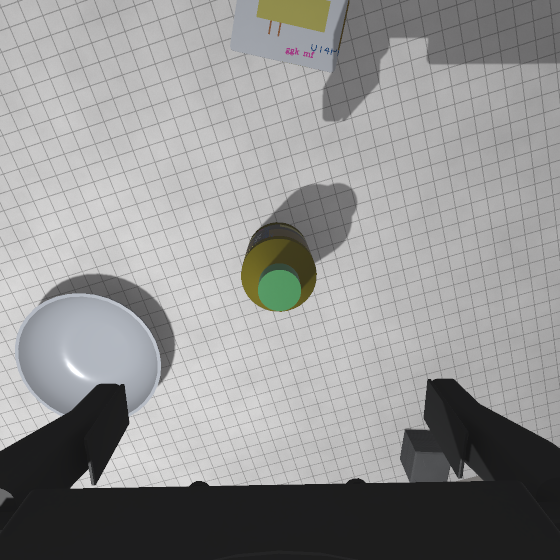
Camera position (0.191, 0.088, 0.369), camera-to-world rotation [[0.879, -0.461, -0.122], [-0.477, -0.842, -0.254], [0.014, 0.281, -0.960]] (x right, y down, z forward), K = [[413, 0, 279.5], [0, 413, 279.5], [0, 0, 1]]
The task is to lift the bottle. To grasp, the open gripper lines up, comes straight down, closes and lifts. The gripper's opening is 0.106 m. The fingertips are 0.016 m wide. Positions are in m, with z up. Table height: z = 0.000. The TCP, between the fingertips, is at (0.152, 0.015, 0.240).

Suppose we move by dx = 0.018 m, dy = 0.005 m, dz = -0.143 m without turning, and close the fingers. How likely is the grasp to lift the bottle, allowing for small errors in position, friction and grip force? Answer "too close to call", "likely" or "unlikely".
too close to call

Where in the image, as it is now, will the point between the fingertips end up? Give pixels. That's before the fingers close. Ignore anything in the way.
(294, 265)
